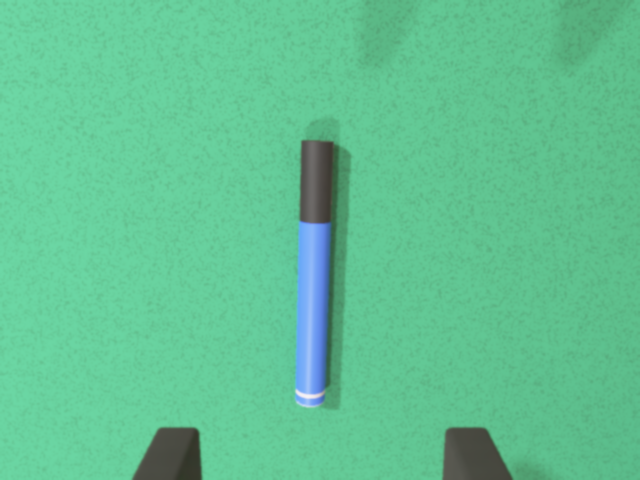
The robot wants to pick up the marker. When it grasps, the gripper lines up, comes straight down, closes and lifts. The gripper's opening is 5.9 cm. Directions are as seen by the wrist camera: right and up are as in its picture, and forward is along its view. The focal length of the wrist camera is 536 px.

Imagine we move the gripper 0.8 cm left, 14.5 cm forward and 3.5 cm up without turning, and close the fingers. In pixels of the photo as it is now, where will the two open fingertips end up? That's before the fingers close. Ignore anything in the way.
(248, 281) and (362, 281)

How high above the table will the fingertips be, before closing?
1.1 cm

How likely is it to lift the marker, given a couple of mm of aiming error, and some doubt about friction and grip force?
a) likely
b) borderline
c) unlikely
b

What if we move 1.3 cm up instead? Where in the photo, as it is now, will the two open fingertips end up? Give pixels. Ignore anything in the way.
(202, 412) and (442, 412)
